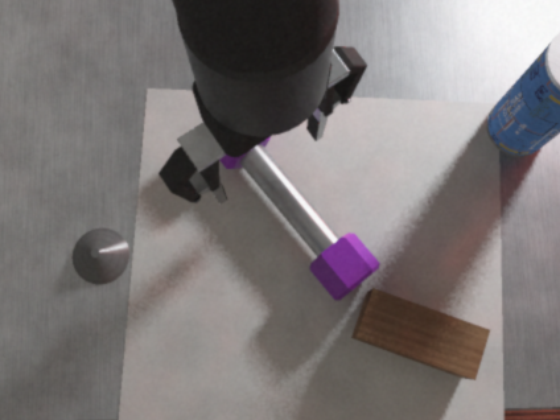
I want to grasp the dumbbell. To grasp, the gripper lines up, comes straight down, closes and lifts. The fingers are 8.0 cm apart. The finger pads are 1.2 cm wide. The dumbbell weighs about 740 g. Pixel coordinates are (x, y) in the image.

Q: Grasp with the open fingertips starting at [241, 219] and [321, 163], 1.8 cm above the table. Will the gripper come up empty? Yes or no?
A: No
